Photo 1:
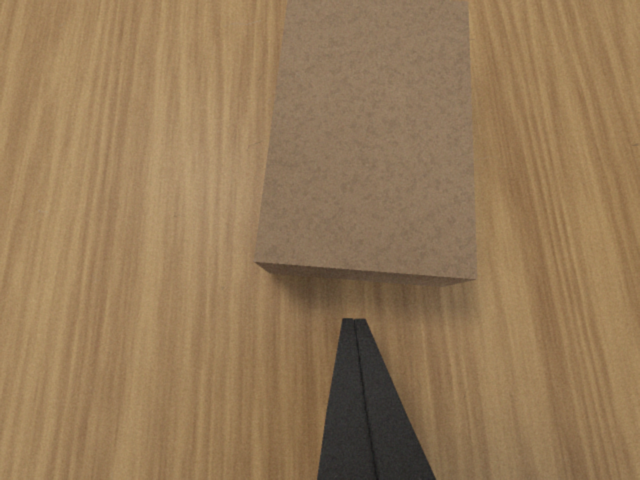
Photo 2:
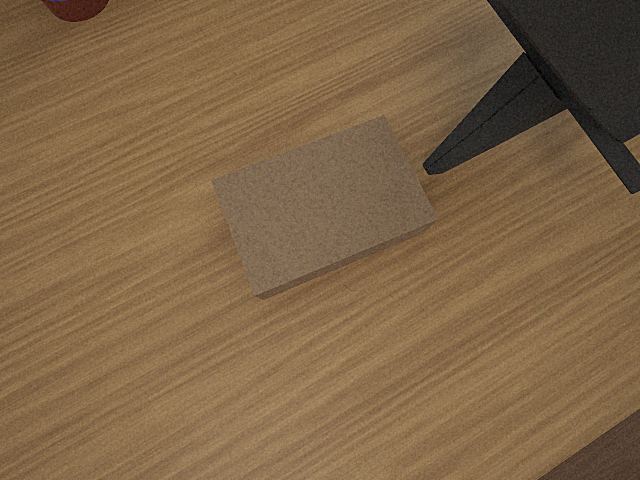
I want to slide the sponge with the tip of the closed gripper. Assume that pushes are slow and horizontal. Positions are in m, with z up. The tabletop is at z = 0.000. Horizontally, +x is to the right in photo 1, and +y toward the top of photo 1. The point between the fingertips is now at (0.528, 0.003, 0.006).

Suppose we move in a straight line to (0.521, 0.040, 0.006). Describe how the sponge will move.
It slides, and turns clockwise by about 5° (seen from above).

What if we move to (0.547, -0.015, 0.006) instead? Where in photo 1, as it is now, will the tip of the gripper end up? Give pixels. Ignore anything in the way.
(412, 397)
